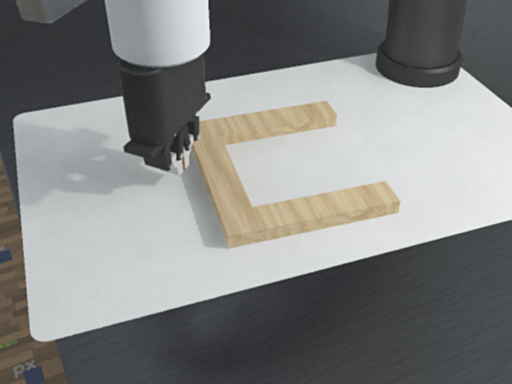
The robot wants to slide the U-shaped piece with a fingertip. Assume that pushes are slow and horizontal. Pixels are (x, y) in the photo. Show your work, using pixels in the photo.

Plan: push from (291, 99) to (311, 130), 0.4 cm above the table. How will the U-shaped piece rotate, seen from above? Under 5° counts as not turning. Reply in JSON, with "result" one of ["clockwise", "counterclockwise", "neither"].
Center of mass: (267, 168)
Looking along the push, its line passes 5.7 cm left of the center of mass.
Pushing on the left turns it clockwise.
Answer: {"result": "clockwise"}
